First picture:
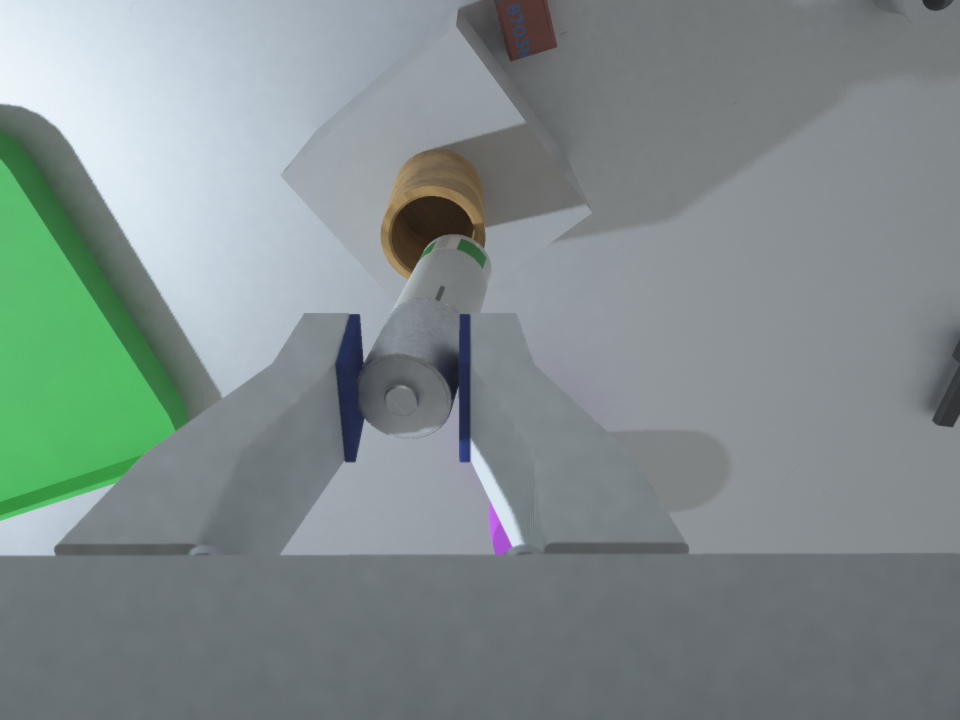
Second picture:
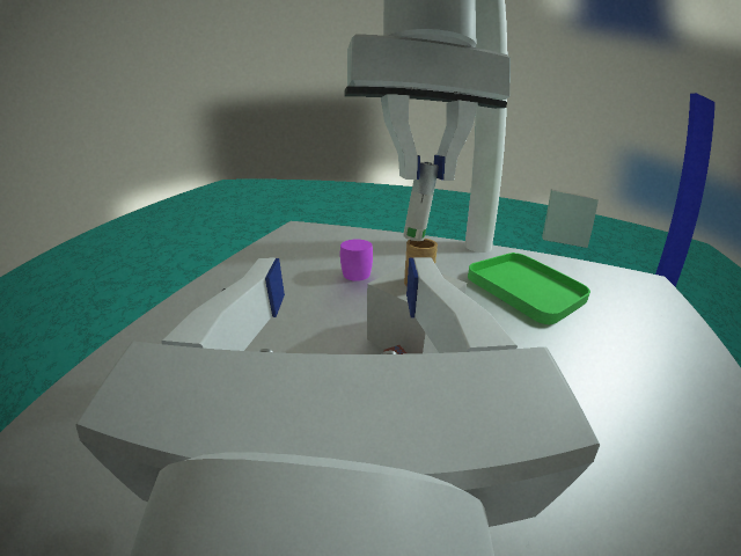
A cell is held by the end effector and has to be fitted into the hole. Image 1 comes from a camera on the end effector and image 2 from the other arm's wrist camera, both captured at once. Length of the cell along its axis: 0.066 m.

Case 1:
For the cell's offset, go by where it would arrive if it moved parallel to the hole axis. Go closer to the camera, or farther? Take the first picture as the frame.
Closer.

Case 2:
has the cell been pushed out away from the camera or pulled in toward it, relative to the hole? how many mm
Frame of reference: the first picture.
pushed out away from the camera, 6.7 mm

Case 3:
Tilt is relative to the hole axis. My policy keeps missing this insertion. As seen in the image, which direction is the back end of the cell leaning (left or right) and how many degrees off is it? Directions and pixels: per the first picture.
Left, 8 degrees

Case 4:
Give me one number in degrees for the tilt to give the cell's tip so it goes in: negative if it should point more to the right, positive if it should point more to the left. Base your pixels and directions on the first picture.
+8°

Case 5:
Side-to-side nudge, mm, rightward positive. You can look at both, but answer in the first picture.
-6.3 mm

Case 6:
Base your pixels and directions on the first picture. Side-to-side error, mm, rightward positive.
6.3 mm
